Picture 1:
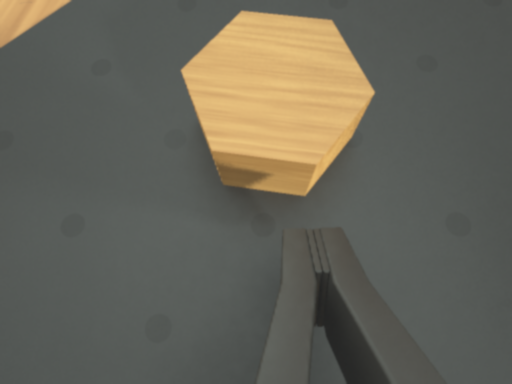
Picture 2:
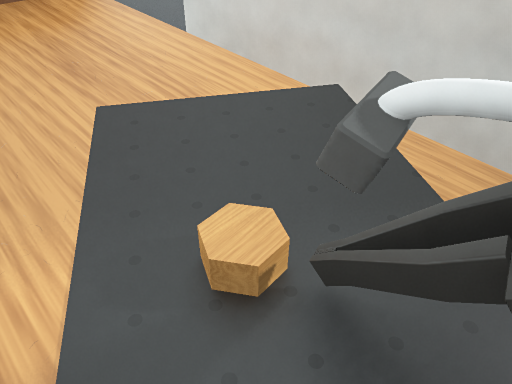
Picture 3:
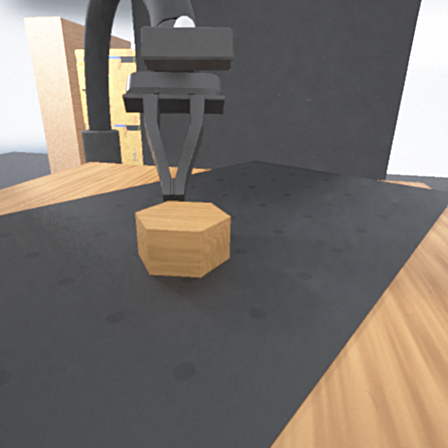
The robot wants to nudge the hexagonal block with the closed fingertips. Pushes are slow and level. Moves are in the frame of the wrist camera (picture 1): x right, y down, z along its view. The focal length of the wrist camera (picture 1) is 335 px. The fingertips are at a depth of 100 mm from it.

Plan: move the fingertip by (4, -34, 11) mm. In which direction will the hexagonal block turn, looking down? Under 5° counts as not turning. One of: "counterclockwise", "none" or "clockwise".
counterclockwise

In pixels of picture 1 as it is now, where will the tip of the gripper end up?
(316, 147)

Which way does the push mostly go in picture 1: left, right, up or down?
up

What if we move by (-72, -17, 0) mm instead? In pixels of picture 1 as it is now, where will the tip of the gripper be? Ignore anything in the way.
(68, 198)

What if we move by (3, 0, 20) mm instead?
(308, 245)

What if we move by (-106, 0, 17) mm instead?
(1, 246)

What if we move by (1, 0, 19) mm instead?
(305, 246)

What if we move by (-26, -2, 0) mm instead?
(223, 249)

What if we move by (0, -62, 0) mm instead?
(310, 47)
